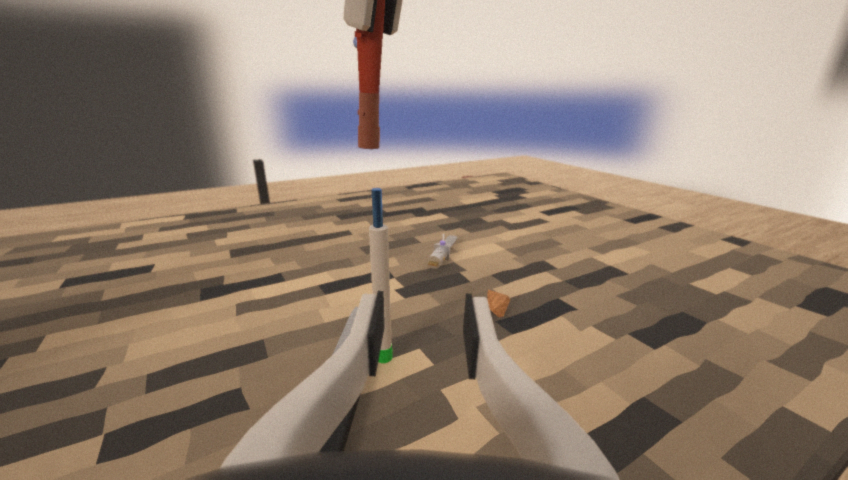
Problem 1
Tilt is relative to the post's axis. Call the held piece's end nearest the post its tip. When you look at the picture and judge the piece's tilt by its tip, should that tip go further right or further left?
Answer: The tip should go further right.
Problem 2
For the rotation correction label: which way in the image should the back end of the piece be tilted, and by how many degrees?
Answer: Left, 3°
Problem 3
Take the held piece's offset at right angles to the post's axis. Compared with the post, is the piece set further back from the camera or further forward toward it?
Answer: Further forward
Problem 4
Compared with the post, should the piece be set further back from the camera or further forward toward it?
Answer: Further back
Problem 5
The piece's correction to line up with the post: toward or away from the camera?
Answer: Away
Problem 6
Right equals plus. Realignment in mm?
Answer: 2.7 mm
